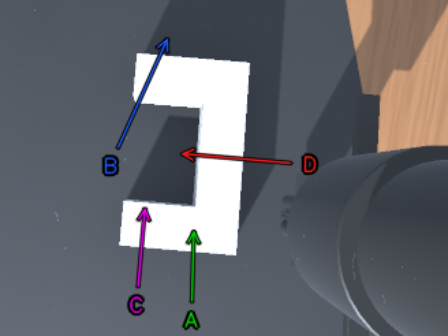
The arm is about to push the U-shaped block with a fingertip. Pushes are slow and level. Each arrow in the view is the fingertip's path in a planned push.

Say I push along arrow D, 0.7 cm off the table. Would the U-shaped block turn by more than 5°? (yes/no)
no
